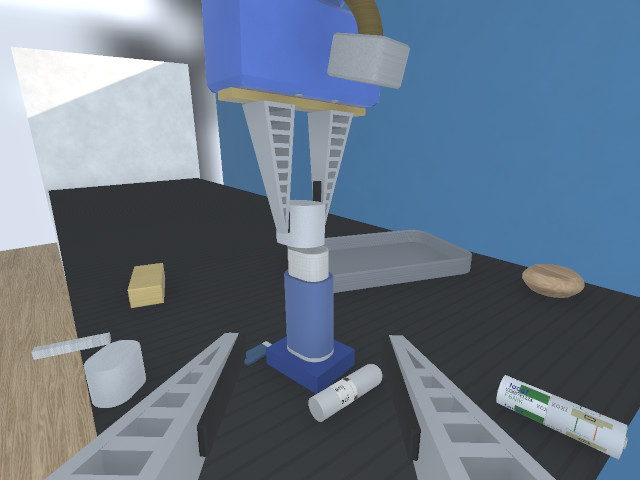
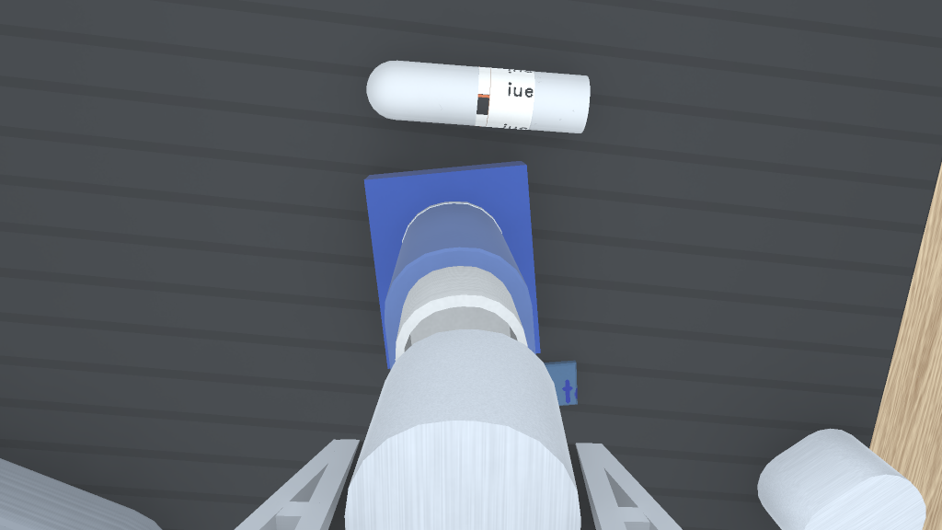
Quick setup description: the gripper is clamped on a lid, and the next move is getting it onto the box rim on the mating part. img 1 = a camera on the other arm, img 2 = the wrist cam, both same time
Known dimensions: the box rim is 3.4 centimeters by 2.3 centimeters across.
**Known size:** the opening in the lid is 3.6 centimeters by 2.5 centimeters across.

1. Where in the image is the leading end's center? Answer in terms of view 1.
(300, 242)
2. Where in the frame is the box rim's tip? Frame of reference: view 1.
(307, 248)
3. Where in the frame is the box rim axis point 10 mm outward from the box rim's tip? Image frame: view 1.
(307, 235)
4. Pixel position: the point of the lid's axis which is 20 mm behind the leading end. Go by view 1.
(300, 217)
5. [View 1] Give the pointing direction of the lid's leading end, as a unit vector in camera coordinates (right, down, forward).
[-0.01, 0.98, 0.22]
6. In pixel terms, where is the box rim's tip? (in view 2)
(465, 388)
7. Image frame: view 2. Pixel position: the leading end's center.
(469, 439)
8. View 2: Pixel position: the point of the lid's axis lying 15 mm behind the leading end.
(466, 489)
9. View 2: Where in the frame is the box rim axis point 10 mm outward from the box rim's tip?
(467, 413)
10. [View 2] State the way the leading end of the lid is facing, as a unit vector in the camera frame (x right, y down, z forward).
[0.01, -0.26, 0.97]
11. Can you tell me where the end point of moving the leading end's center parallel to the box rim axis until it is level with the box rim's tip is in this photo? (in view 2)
(468, 431)
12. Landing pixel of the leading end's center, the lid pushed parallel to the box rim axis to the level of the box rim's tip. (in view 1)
(300, 246)
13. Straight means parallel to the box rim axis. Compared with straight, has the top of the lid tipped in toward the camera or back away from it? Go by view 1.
It has tipped 4 degrees back away from the camera.
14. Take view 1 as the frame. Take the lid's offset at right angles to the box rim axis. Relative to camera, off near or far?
Far
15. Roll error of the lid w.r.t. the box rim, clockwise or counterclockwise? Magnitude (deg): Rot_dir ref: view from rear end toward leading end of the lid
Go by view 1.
6° clockwise
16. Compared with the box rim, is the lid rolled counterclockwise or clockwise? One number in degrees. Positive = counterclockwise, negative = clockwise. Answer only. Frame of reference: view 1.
-6
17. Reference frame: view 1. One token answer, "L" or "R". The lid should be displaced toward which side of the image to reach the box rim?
R
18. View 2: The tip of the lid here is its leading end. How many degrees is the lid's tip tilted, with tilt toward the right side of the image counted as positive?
4°
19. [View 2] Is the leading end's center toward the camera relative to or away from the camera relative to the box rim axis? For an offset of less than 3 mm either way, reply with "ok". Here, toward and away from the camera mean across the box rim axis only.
Away
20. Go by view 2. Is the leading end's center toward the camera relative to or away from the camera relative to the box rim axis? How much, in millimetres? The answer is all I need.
8.2 mm away
